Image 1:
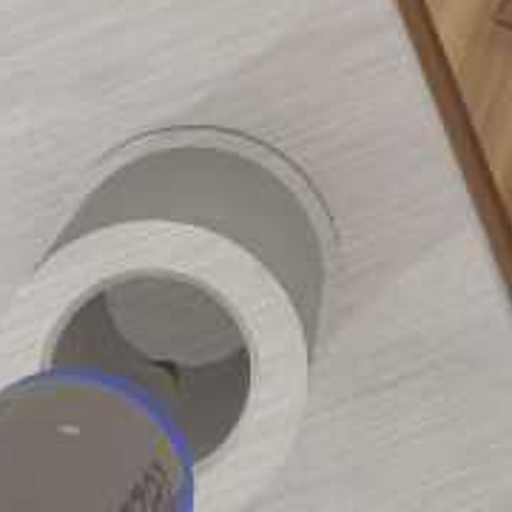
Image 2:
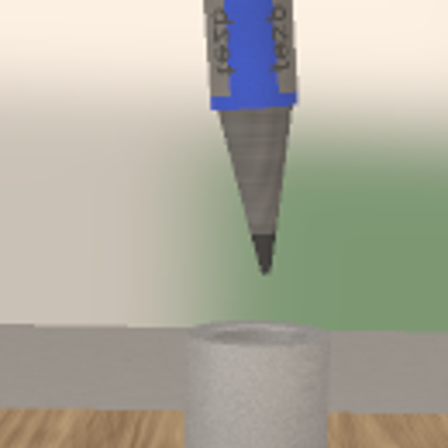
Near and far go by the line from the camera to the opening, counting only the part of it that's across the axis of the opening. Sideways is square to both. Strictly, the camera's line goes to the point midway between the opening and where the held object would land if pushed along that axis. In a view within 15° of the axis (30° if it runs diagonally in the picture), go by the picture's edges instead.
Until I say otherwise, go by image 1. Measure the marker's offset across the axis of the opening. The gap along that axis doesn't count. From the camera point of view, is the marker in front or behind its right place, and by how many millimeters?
In front, 5 mm
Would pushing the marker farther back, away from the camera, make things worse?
No
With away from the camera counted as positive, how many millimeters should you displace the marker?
5 mm
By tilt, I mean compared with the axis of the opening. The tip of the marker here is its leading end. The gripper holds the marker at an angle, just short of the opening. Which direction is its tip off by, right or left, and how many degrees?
Right, 5 degrees
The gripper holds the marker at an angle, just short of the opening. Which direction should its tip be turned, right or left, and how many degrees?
Left, 5 degrees
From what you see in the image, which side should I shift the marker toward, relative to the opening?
The left
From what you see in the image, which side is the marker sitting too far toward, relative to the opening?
The right
